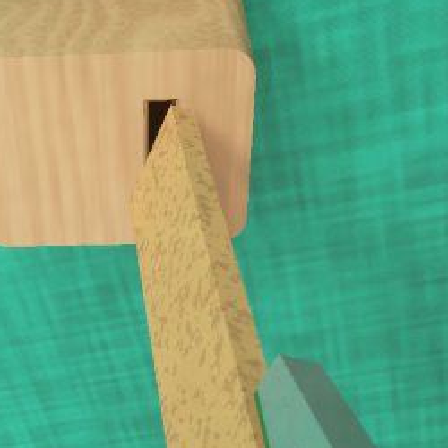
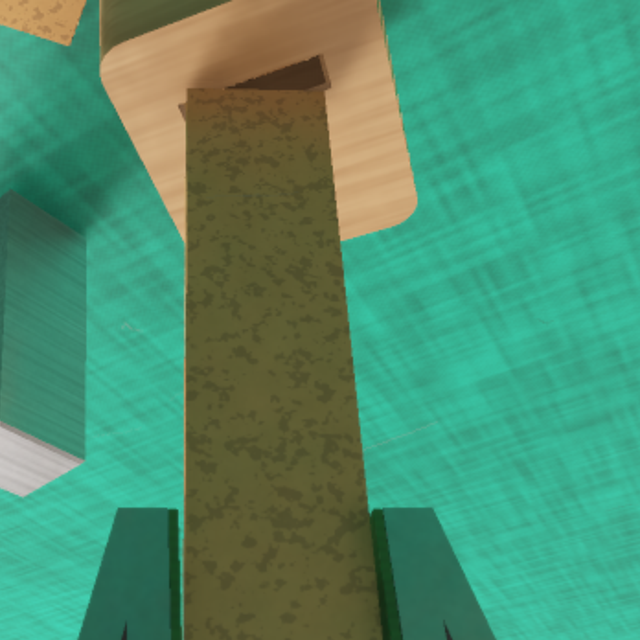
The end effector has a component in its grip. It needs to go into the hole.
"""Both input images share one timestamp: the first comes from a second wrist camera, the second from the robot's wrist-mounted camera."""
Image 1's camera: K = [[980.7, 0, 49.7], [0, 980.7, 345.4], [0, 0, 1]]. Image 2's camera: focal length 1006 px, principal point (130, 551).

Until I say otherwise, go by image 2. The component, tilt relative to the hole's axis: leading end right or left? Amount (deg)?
1.7° right
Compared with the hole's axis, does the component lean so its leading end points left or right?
Right
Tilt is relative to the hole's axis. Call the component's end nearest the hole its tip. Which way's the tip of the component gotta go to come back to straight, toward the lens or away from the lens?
Toward
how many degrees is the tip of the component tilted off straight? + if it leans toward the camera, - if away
-4.9°
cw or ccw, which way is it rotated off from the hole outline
cw
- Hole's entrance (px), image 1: (161, 155)
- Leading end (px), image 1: (160, 156)
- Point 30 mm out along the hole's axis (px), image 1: (165, 281)
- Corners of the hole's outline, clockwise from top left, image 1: (147, 103), (175, 102), (174, 203), (148, 203)
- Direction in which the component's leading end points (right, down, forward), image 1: [-0.02, -0.64, 0.77]
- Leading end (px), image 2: (254, 101)
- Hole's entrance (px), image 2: (254, 96)
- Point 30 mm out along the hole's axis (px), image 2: (273, 297)
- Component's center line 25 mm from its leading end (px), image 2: (261, 252)
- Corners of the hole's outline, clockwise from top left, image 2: (182, 106), (319, 58), (326, 85), (193, 131)
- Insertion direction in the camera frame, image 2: [-0.02, -0.90, 0.44]
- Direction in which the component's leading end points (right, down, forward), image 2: [0.03, -0.86, 0.51]
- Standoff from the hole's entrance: 0.6 mm
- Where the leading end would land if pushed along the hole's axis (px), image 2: (253, 98)
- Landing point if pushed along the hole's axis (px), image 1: (160, 154)
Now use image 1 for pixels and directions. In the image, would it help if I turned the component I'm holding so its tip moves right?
Yes
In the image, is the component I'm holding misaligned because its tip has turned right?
No
